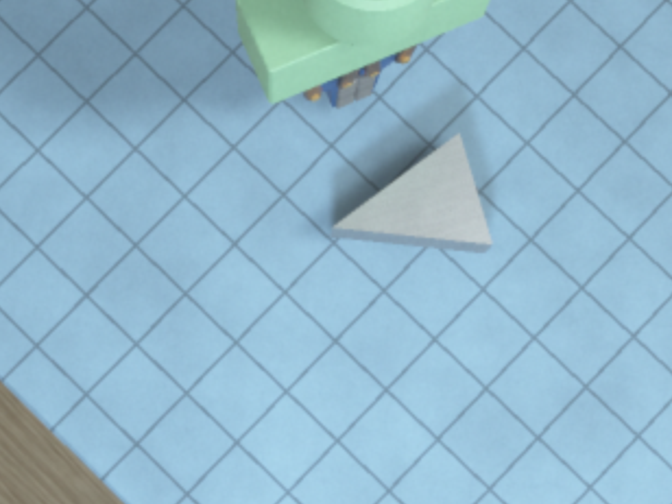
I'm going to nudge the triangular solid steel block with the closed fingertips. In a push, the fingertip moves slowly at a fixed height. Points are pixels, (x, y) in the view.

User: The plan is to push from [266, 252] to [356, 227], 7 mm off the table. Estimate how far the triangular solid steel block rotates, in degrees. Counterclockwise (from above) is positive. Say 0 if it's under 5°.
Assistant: 0
